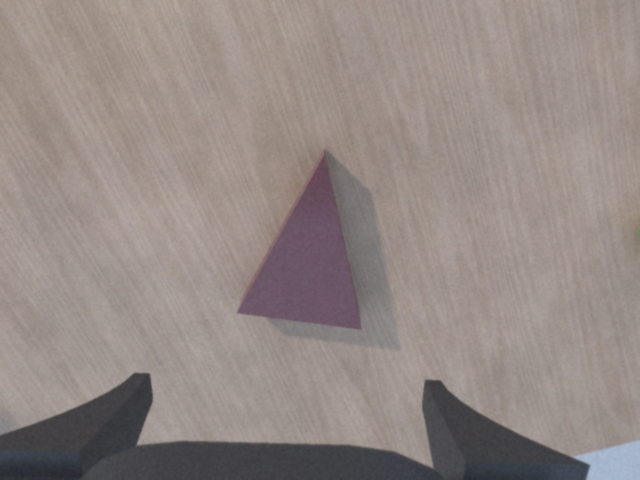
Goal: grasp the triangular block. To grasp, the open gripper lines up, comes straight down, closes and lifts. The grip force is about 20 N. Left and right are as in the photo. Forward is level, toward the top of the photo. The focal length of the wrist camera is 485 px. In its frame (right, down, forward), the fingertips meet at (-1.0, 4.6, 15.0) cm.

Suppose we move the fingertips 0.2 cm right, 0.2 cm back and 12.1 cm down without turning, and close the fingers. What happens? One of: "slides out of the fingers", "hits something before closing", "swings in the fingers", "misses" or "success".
success

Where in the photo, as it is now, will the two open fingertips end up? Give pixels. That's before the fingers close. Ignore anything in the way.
(230, 244) and (385, 248)

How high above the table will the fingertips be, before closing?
1.0 cm

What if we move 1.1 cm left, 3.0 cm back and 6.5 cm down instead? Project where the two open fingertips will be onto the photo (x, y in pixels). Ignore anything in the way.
(185, 347) and (368, 352)

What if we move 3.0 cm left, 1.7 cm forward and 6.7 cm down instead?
(129, 250) and (326, 255)

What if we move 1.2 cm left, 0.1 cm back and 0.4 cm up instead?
(106, 397) and (384, 403)

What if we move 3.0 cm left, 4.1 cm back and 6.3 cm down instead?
(145, 371) and (326, 375)

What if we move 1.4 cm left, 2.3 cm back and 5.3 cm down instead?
(168, 350) and (364, 355)

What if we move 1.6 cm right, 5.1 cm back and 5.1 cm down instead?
(241, 407) and (430, 412)

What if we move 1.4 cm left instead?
(106, 385) and (377, 392)
